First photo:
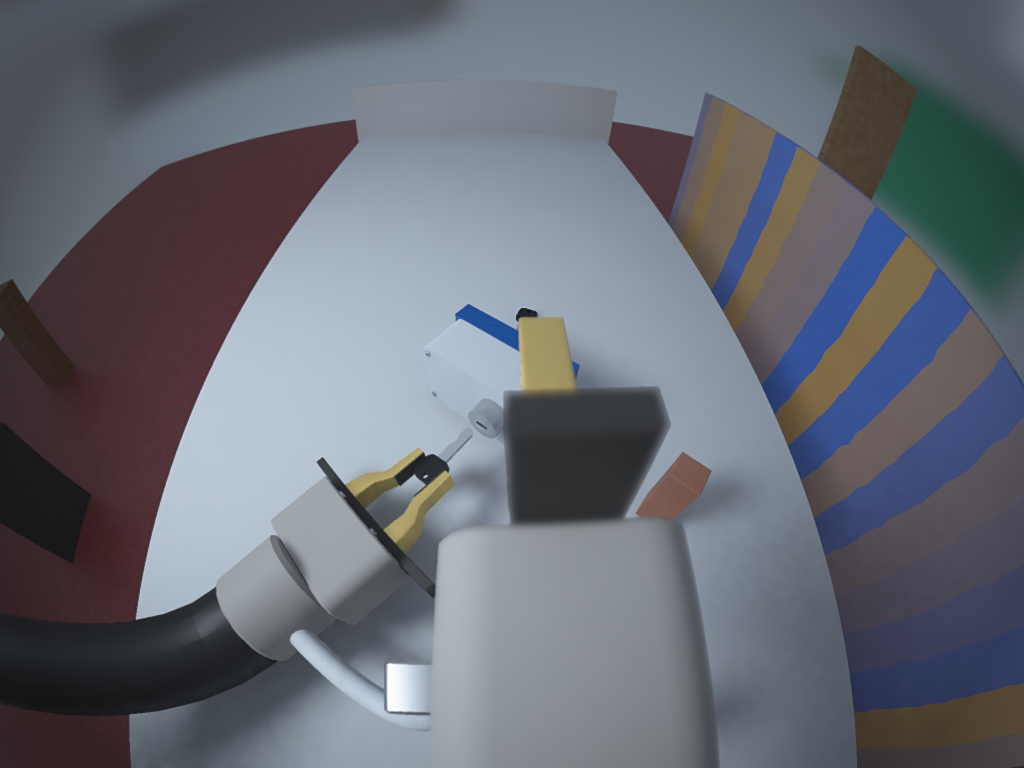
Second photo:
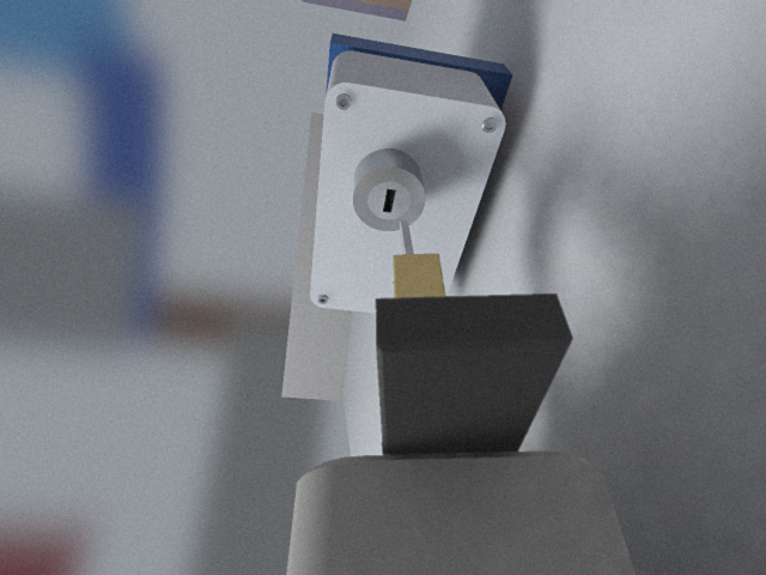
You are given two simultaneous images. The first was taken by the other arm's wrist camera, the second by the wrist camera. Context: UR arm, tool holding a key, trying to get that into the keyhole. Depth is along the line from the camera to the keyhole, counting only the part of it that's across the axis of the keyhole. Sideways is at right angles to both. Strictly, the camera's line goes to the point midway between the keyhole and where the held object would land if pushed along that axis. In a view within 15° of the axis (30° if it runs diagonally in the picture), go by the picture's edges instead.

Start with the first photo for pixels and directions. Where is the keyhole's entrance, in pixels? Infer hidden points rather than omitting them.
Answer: (481, 425)
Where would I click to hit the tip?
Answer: (470, 429)
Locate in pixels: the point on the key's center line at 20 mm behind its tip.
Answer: (450, 450)
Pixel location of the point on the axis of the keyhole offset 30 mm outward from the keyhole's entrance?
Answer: (451, 457)
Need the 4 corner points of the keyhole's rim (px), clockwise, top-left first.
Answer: (476, 420), (486, 427), (486, 430), (476, 423)
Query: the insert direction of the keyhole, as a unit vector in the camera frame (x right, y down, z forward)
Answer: [0.59, -0.62, 0.52]
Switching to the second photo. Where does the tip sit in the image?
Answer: (403, 225)
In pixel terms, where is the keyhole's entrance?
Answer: (389, 201)
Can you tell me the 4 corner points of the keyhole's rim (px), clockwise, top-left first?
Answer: (386, 188), (396, 189), (391, 212), (382, 211)
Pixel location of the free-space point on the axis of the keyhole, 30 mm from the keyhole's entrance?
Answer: (393, 258)
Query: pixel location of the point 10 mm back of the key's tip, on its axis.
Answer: (406, 244)
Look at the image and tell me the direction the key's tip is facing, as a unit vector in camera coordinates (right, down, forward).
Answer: [-0.07, -0.68, 0.73]
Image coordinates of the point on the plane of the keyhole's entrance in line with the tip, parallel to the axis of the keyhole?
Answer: (402, 218)
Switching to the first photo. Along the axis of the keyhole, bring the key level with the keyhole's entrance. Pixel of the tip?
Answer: (475, 425)
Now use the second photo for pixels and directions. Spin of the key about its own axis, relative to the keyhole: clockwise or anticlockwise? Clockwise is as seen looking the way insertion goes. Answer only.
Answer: Anticlockwise
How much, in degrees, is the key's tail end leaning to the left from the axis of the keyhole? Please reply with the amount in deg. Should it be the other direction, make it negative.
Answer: -2.1
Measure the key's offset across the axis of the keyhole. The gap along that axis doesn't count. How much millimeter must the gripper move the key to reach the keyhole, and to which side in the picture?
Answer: 3.7 mm to the left
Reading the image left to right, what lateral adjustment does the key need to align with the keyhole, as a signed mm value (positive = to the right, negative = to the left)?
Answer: -3.7 mm
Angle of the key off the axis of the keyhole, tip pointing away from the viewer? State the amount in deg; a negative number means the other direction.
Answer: -1.9
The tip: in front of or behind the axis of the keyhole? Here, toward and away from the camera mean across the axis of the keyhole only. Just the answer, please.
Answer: Behind
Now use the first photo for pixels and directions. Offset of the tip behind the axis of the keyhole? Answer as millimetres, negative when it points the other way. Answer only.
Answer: +7.1
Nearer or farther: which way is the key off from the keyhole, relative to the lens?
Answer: Farther
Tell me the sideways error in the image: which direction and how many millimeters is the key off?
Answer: Left, 3.2 mm
